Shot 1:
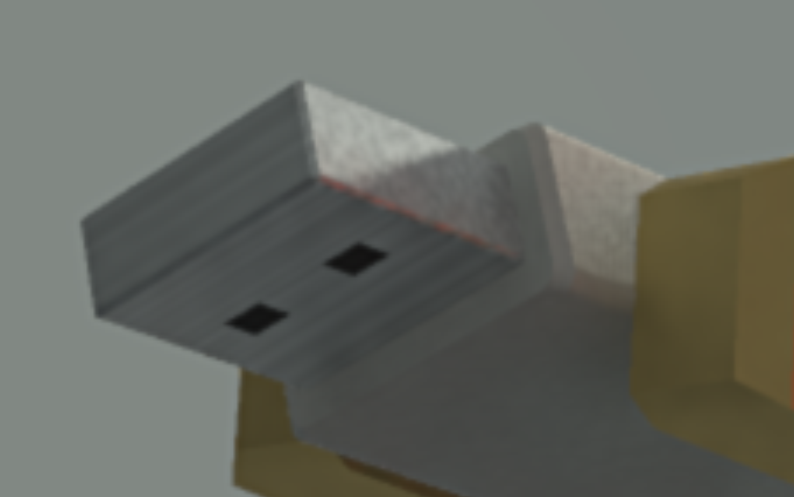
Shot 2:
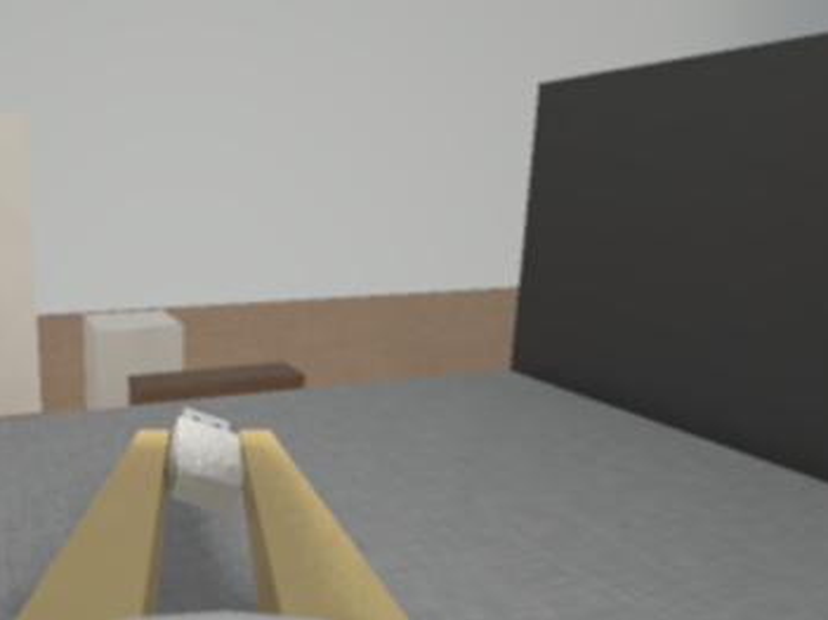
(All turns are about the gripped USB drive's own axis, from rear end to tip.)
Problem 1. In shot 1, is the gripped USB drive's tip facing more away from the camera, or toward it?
Toward

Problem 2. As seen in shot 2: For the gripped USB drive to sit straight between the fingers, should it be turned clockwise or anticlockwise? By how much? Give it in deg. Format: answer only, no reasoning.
19° anticlockwise
